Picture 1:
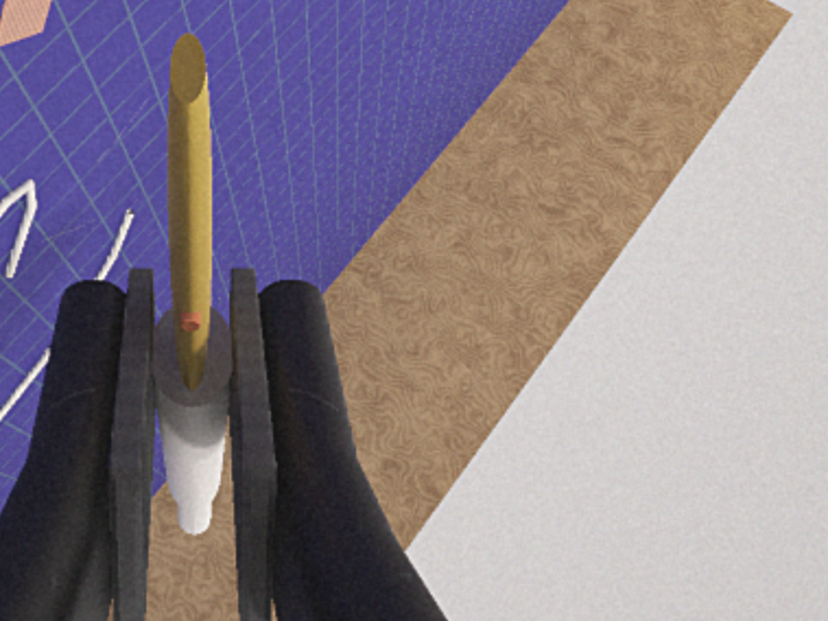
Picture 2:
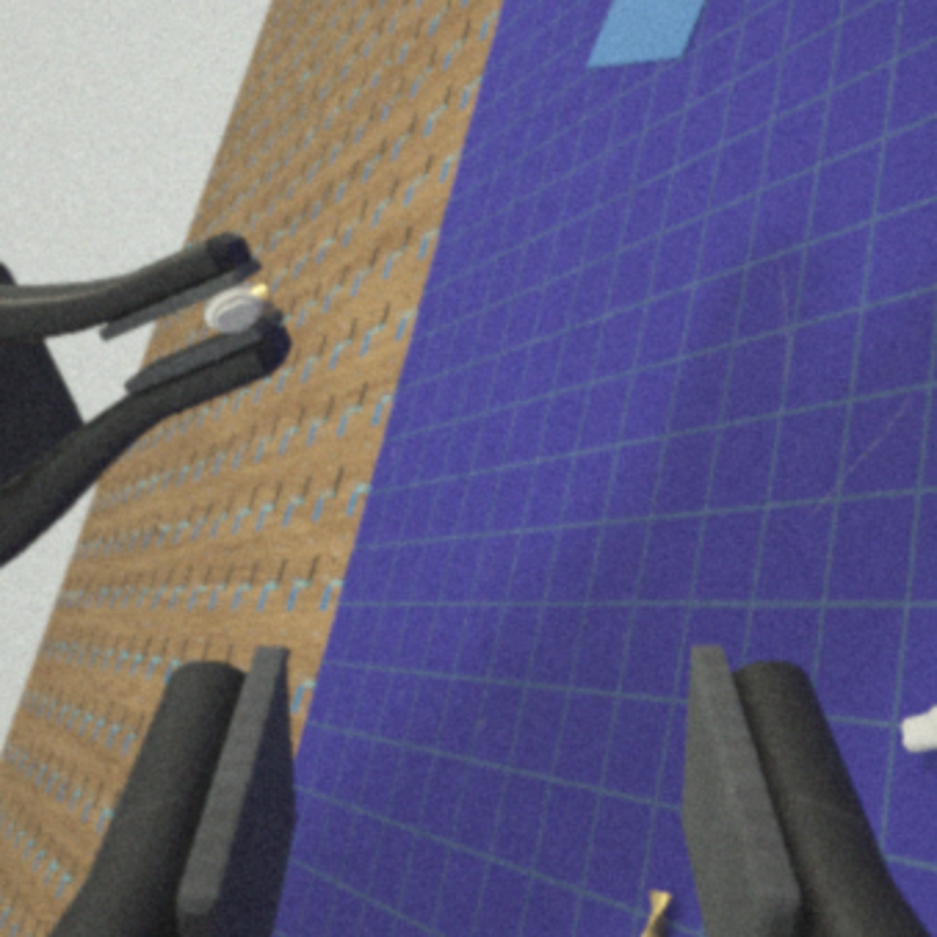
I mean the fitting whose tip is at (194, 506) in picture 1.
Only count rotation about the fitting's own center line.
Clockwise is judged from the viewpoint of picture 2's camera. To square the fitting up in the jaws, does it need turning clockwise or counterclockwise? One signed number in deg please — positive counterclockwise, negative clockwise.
0
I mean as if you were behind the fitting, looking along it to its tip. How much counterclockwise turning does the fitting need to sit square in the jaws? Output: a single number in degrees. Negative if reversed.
0
